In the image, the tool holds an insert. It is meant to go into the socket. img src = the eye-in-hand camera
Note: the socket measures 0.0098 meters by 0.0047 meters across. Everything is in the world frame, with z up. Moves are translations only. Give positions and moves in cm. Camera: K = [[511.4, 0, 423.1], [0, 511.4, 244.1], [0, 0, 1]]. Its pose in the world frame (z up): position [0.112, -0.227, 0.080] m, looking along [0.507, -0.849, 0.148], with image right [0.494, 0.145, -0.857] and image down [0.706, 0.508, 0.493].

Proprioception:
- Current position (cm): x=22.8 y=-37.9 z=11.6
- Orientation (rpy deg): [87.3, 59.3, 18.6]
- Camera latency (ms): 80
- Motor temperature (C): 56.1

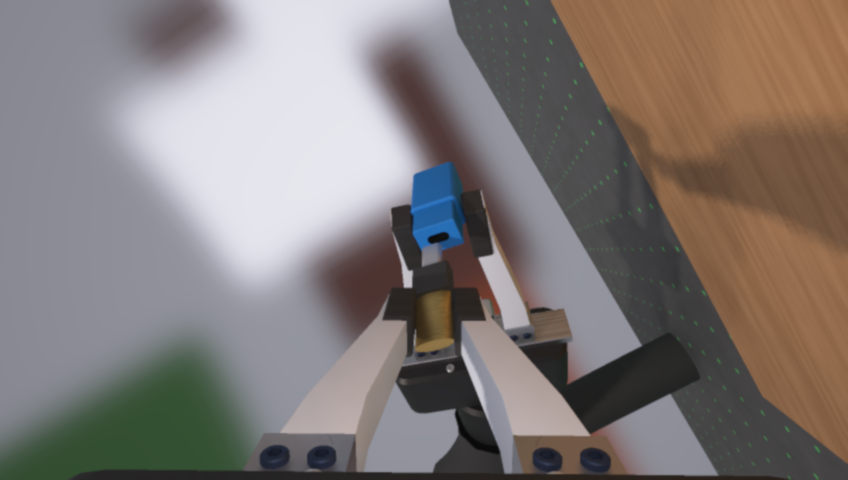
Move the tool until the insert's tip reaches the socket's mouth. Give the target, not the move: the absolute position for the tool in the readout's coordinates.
x=22.9 y=-38.4 z=11.2
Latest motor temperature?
56.1 C
